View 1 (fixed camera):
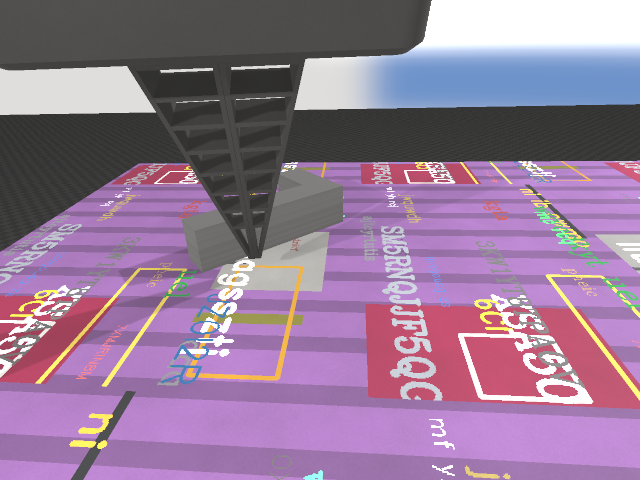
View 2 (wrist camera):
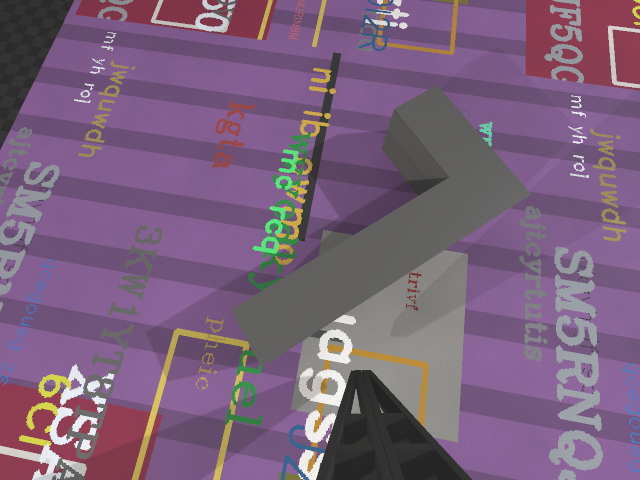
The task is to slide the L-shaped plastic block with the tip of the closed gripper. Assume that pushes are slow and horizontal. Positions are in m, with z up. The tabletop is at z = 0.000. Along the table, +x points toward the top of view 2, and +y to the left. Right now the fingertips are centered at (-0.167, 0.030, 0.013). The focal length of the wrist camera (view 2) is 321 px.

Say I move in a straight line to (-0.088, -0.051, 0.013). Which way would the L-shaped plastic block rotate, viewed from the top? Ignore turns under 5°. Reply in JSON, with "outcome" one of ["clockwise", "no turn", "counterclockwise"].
{"outcome": "no turn"}

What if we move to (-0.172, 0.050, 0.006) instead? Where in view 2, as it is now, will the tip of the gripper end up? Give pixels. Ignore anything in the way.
(307, 387)

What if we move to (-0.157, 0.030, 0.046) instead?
(373, 353)
